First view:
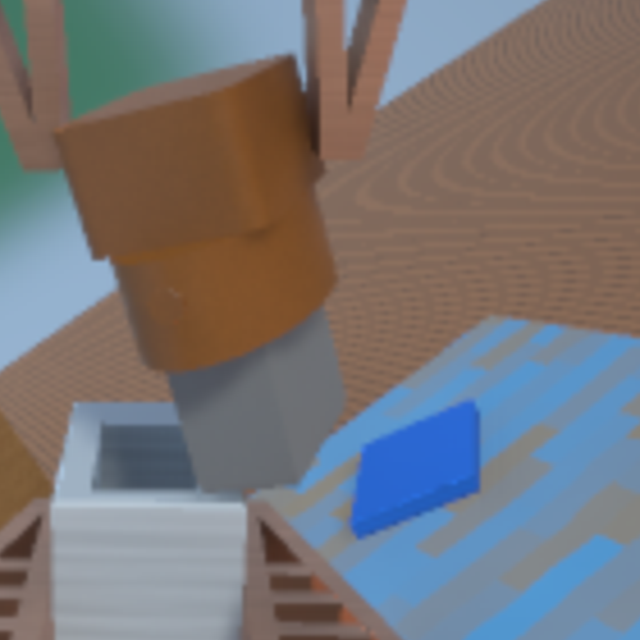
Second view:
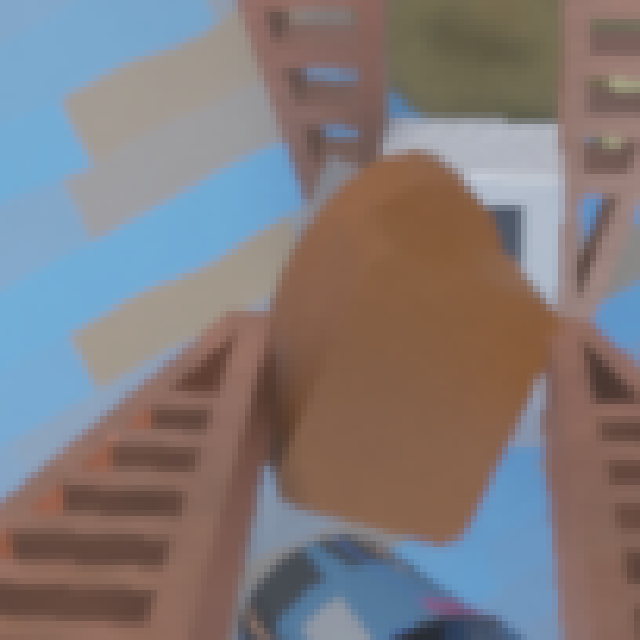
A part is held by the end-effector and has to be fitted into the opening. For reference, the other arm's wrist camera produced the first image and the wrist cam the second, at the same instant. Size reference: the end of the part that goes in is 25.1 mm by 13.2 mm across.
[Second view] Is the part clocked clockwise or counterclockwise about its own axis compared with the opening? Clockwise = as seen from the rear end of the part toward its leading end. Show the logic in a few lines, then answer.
Across its leading end, its midline runs from x=305, y=333 to x=372, y=173
Matched to the opening, that would run from x=338, y=336 to x=338, y=169
So it's rolled about 22° clockwise
So: Clockwise
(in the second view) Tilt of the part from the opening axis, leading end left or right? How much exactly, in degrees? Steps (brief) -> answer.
Leading end at x=338, y=254
30 mm back along its center line: x=384, y=340
If it were straight, that would be at x=311, y=344
The difference has a component of 70.3 px right
At about 8.62 px/mm, that's 70.3 / 8.62 = 8.2 mm
Its rear end leans asin(8.2 / 30) = 16° that way, so its leading end points left
So: Left, 16°
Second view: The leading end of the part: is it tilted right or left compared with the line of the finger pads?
Left
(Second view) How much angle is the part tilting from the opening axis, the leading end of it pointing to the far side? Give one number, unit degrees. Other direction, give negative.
3
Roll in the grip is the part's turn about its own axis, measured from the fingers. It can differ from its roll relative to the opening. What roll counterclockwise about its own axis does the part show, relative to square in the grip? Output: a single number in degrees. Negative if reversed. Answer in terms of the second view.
-22
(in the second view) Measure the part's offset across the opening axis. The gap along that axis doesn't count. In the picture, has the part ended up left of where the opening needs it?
Yes
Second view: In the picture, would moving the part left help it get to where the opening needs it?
No
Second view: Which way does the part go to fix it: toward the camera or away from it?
Away from the camera, 3.5 mm.
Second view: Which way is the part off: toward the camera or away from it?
Toward the camera, 3.5 mm.
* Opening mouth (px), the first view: x=145, y=455
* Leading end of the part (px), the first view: x=278, y=448
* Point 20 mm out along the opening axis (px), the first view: x=145, y=313
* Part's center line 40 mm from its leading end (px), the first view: x=198, y=153
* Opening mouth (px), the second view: x=471, y=292
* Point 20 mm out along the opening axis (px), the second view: x=466, y=352
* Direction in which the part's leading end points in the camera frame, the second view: [-0.11, -0.38, 0.92]
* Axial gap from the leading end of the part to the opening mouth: 3.7 mm
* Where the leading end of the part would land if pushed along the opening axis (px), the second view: x=341, y=245
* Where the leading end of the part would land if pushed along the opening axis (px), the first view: x=277, y=474
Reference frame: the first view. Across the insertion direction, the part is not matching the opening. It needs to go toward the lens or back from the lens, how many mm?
Back from the lens, 5.5 mm.
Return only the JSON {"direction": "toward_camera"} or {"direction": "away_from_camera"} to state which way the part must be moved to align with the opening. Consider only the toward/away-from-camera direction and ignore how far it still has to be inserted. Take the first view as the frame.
{"direction": "away_from_camera"}
